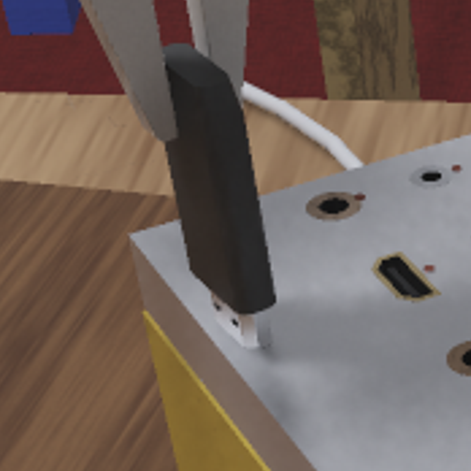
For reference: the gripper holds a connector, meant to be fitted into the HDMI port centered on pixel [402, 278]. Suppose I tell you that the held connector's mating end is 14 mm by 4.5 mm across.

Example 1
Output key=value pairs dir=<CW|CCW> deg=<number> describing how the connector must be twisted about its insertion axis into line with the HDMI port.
dir=CW deg=6
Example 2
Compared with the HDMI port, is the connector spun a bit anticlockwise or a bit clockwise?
anticlockwise
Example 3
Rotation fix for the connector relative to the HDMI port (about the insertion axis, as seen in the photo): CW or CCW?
CW
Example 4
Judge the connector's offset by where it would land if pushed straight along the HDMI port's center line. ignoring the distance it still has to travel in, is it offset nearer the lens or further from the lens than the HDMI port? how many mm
nearer the lens, 11 mm
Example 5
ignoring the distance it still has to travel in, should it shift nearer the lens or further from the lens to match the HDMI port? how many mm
further from the lens, 11 mm
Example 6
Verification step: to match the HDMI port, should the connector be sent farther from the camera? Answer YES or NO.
YES
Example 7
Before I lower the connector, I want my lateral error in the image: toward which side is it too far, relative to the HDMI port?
The left.
